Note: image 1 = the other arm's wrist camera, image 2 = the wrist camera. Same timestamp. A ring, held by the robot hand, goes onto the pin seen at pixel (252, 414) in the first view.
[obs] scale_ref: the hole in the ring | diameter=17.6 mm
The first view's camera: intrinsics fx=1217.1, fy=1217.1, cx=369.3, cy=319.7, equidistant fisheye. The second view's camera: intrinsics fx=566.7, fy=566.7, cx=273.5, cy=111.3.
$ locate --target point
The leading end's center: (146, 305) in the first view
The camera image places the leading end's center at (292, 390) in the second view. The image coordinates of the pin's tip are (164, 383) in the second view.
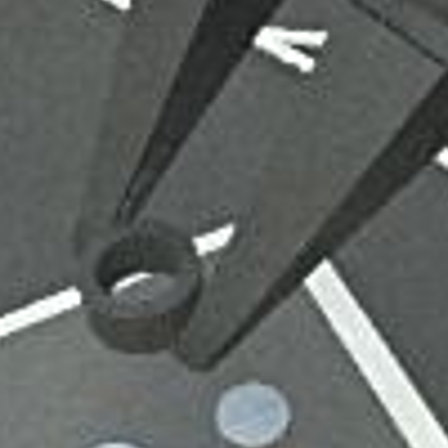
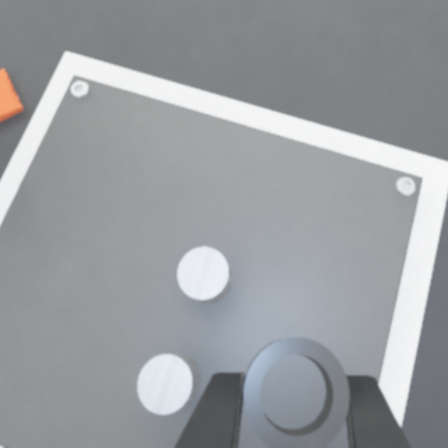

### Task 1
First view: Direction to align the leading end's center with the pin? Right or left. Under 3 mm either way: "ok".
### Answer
Right

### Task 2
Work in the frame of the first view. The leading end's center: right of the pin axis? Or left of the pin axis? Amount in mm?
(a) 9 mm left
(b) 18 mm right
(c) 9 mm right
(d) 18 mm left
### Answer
d

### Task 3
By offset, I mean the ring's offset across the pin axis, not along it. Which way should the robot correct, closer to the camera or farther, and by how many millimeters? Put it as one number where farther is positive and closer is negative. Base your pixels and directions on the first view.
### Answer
-28 mm

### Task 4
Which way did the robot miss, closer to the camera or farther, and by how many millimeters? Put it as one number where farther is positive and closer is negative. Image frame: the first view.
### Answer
+28 mm

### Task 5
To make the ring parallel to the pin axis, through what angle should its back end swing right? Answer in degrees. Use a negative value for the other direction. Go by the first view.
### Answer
2
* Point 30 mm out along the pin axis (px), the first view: (244, 324)
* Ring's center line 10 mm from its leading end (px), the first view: (139, 274)
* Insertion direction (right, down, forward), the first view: [-0.03, 0.58, 0.81]
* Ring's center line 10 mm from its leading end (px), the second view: (296, 393)
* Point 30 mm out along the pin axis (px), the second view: (141, 394)
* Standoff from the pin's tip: 2 mm
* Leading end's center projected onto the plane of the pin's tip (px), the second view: (291, 389)
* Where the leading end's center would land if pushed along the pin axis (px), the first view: (148, 311)

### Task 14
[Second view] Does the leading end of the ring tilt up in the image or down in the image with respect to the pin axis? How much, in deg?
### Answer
1° down
